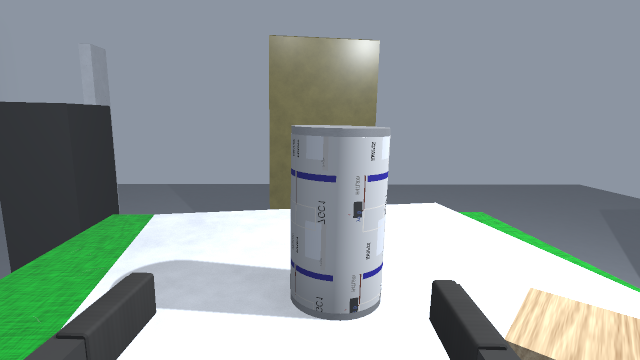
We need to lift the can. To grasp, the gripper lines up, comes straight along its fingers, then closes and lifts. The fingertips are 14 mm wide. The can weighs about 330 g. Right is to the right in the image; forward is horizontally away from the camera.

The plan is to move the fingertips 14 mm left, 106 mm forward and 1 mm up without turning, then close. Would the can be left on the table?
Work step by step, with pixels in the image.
Open fingertips: (207, 212) and (359, 215)
Their height above the table: 62 mm
Way in: a finger hits the can at (365, 214).
Answer: Yes

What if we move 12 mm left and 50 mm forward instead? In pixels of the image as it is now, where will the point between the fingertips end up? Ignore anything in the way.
(276, 246)

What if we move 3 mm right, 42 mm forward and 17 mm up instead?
(305, 220)

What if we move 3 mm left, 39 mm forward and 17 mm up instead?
(293, 222)

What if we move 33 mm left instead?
(204, 295)

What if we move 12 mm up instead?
(292, 267)

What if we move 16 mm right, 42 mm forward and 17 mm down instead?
(329, 285)
